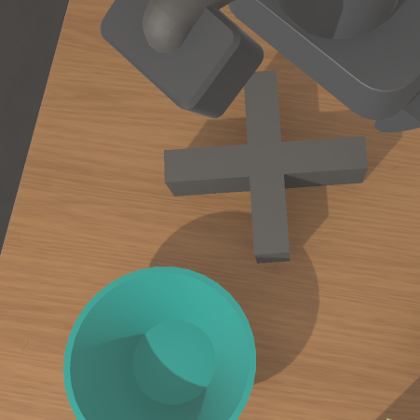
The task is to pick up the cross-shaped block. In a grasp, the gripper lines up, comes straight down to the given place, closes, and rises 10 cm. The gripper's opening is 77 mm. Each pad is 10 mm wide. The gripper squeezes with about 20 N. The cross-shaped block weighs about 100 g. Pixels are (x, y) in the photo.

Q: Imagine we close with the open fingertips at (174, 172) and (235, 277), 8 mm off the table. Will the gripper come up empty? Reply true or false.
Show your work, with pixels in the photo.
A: Way in: a finger hits the cross-shaped block at (173, 158).
Answer: true
